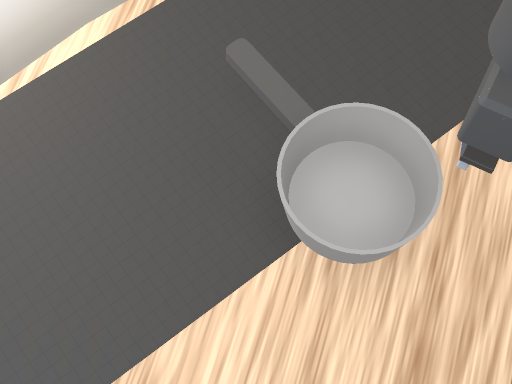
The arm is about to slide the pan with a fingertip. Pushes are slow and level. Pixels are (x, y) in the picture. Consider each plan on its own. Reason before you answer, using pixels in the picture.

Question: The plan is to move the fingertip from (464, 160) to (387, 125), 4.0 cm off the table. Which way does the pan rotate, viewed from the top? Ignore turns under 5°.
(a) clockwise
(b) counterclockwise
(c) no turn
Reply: Center of mass: (348, 184)
Looking along the push, its line passes 5.5 cm right of the center of mass.
Pushing on the right turns it counterclockwise.
Answer: b

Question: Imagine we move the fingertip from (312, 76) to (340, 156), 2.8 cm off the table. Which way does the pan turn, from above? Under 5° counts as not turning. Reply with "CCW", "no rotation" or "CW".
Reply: Center of mass: (348, 184)
The line of the push goes through the center of mass.
That leaves almost no lever to turn it.
Answer: no rotation

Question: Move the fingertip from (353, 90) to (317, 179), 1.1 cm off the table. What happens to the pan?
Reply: Center of mass: (348, 184)
Looking along the push, its line passes 2.6 cm right of the center of mass.
Pushing on the right turns it counterclockwise.
Answer: It slides, and turns counterclockwise by about 30° (seen from above).

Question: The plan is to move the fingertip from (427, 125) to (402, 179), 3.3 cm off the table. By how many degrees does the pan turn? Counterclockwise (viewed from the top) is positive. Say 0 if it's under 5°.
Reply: Center of mass: (348, 184)
Looking along the push, its line passes 3.8 cm left of the center of mass.
Pushing on the left turns it clockwise.
Answer: -23

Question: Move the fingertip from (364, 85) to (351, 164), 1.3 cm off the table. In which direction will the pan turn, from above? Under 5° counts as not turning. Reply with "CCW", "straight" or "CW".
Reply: Center of mass: (348, 184)
The line of the push goes through the center of mass.
That leaves almost no lever to turn it.
Answer: straight
